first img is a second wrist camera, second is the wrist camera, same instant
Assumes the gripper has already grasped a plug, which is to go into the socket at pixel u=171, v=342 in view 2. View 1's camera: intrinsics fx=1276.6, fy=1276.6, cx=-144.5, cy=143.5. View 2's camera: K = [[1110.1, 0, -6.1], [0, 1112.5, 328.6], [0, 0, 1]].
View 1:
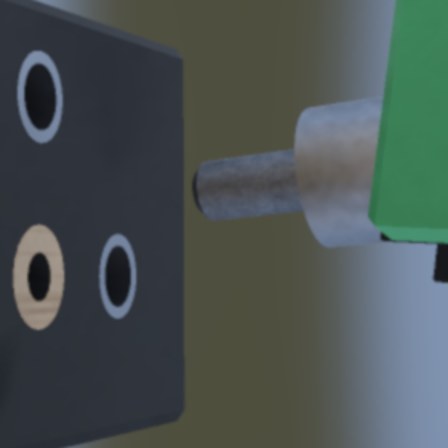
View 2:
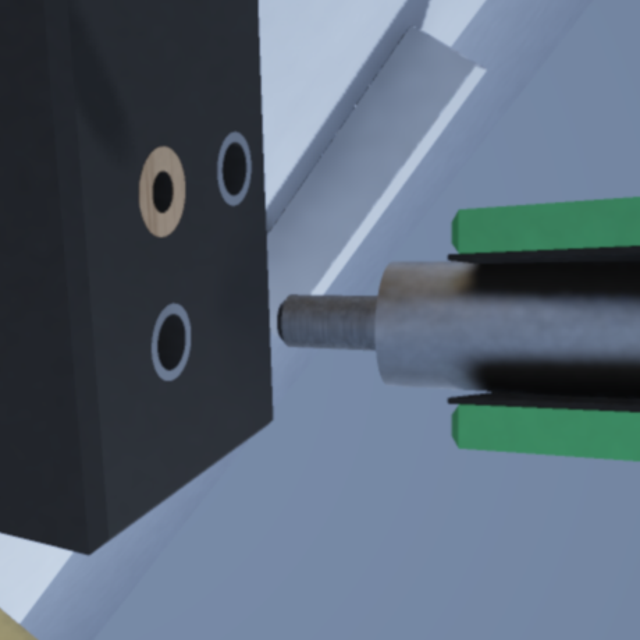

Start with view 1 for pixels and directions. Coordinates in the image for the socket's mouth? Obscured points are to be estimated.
(117, 276)

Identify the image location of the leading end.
(200, 192)

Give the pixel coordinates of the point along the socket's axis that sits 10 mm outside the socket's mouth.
(218, 279)

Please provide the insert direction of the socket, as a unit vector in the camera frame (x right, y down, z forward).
[-0.80, 0.04, 0.60]

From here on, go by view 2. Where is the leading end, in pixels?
(282, 320)

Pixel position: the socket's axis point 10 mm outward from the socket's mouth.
(260, 351)

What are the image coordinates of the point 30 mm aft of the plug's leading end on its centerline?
(609, 330)

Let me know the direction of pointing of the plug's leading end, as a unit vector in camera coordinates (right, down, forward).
[-0.84, -0.03, 0.55]

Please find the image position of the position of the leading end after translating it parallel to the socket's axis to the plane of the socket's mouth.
(207, 314)

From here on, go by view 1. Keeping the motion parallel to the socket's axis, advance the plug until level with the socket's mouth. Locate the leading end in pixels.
(113, 193)

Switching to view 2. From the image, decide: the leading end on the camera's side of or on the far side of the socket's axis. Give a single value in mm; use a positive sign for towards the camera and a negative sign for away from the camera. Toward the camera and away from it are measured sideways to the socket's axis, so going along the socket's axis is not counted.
-7

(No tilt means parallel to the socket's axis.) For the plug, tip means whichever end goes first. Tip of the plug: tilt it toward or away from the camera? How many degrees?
Away, 5°

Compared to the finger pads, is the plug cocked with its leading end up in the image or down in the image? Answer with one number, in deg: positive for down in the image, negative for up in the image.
-2

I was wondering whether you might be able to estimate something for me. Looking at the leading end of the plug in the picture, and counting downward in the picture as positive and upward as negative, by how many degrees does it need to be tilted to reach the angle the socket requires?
-3°

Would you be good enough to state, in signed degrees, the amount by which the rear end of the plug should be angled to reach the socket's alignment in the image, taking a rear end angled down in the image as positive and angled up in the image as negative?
+3°
